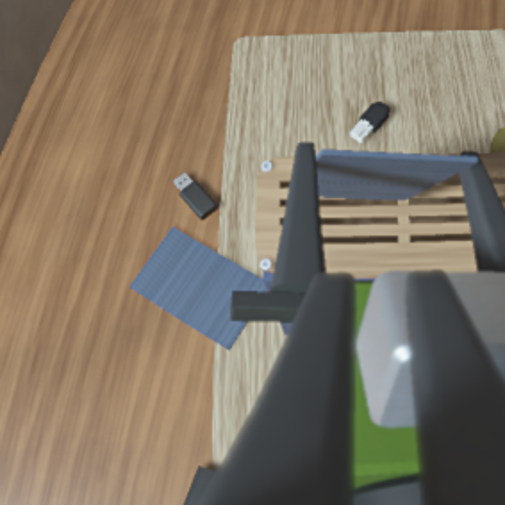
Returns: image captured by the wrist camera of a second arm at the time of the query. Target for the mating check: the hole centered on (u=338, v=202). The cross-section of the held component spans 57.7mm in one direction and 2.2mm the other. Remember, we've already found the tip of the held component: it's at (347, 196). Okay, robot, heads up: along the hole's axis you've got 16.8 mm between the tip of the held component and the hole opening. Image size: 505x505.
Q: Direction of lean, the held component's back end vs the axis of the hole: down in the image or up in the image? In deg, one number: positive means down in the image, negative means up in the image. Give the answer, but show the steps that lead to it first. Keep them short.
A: Tip at (347, 196)
50 mm back along its center line: (373, 177)
If it were straight, that would be at (345, 176)
The difference has a component of 0.2 px down in the image
At about 2.4 px/mm, that's 0.2 / 2.4 = 0.1 mm
Its back end leans asin(0.1 / 50) = 0° that way
So: 0

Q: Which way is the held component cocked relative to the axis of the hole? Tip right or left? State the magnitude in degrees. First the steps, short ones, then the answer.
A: Tip at (347, 196)
50 mm back along its center line: (373, 177)
If it were straight, that would be at (345, 176)
The difference has a component of 27.9 px right
At about 2.45 px/mm, that's 27.9 / 2.45 = 11.4 mm
Its back end leans asin(11.4 / 50) = 13° that way, so its tip points left
So: Left, 13°

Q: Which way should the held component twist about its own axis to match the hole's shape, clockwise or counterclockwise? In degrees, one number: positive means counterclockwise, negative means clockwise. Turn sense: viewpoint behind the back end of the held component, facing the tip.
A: 1
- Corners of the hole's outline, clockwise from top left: (280, 199), (397, 197), (398, 205), (280, 206)
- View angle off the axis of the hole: 9°
